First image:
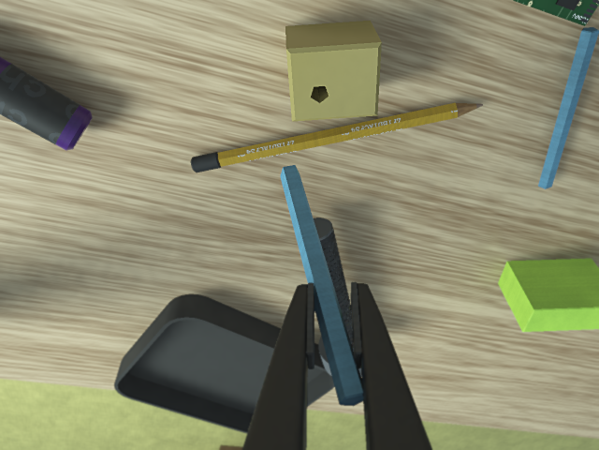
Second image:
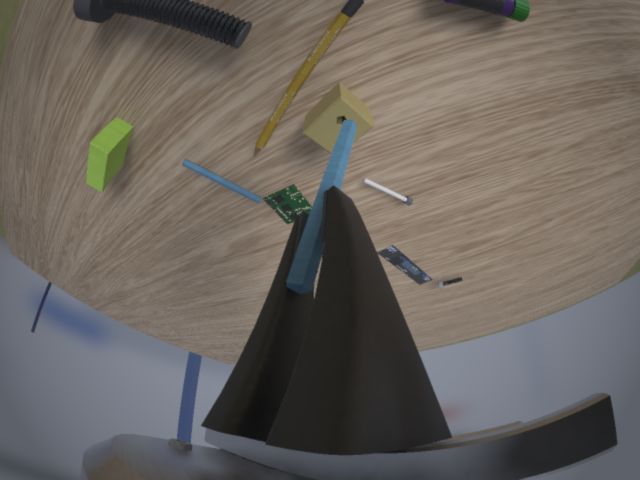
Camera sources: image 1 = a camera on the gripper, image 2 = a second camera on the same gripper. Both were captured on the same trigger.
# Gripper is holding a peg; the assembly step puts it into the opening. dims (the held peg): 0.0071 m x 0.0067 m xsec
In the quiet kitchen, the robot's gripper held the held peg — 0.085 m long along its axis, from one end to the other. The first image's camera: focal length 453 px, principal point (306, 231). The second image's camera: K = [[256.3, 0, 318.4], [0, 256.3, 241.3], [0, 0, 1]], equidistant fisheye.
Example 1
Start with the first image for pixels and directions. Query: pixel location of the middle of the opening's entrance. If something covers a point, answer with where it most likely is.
(319, 94)

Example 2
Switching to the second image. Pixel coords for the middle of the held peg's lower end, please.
(349, 124)

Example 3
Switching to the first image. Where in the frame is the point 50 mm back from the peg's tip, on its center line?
(320, 283)

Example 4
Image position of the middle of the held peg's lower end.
(289, 171)

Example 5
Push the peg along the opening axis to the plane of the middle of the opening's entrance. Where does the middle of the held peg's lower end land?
(287, 119)

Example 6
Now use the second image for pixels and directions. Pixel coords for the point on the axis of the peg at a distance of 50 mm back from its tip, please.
(327, 194)

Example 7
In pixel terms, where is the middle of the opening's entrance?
(341, 120)

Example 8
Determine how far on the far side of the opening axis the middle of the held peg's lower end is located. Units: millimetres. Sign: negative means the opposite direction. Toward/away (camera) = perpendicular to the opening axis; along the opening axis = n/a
-17

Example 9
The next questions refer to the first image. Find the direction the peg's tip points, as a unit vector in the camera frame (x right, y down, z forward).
[-0.21, -0.73, 0.65]

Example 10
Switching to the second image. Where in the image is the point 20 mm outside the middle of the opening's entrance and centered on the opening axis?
(343, 135)

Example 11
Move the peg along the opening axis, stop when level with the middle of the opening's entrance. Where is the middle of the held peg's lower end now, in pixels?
(345, 95)

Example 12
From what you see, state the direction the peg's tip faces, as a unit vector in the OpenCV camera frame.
[0.24, -0.79, 0.56]

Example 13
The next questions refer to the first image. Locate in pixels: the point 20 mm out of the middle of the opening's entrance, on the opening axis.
(323, 116)
